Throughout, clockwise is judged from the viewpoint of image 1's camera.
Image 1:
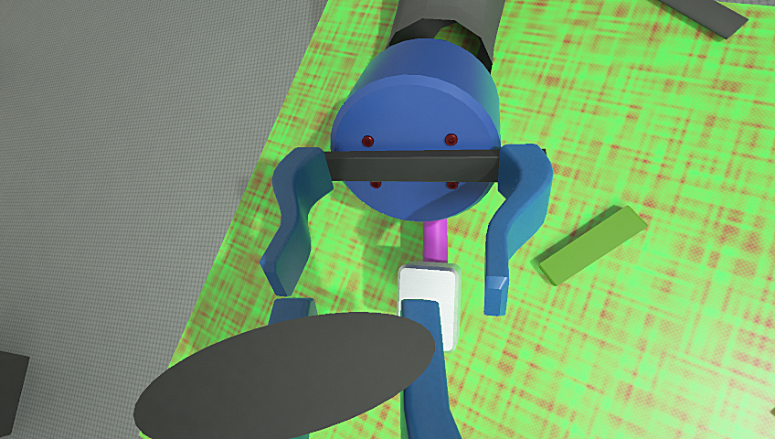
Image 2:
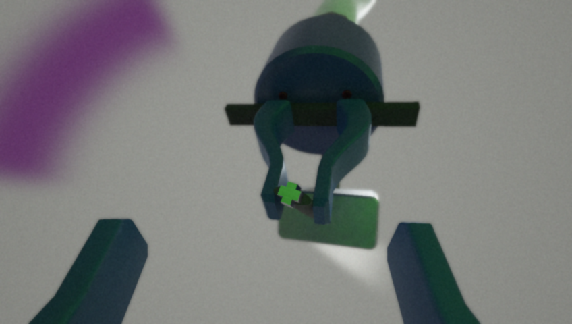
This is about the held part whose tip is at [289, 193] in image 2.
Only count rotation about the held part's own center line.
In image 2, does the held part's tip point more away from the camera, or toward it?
toward
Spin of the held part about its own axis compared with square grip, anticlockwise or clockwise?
anticlockwise
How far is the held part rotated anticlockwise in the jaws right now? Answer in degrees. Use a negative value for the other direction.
14
